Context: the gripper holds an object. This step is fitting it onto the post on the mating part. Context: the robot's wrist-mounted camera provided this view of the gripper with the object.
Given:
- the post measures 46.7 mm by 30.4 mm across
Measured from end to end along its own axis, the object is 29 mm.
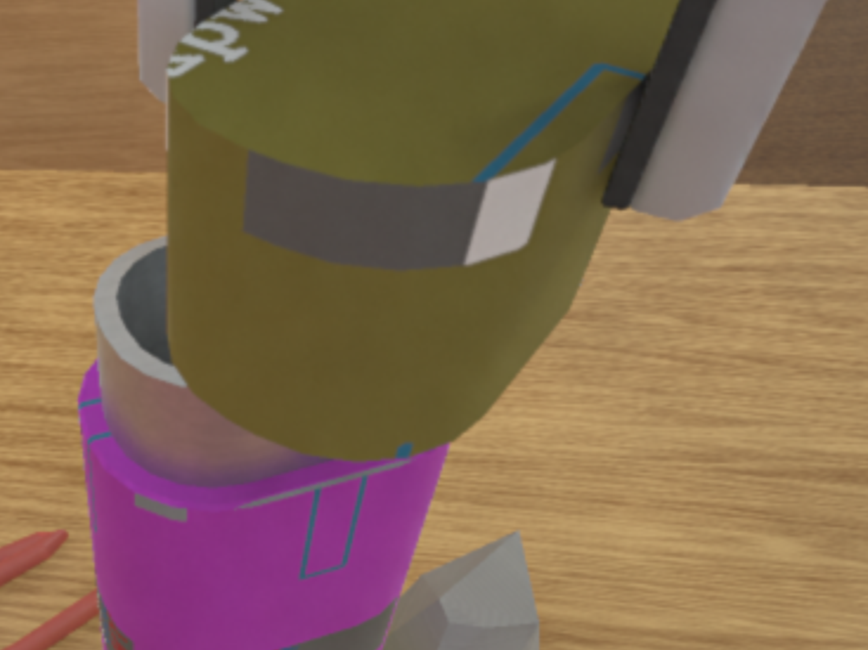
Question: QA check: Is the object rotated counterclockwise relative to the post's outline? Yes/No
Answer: Yes

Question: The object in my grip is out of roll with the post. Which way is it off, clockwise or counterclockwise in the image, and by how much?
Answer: Counterclockwise, by 32°.

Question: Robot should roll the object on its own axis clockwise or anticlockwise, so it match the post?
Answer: clockwise

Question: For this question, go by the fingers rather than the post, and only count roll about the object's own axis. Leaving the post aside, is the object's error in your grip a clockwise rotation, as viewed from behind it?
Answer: Yes

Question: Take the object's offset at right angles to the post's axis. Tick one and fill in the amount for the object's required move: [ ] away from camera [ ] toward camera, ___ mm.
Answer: Away from camera, 11.0 mm

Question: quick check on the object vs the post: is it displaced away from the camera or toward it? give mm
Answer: toward the camera, 11.0 mm

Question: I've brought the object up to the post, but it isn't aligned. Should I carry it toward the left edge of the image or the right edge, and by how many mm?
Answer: The left edge, 11.0 mm
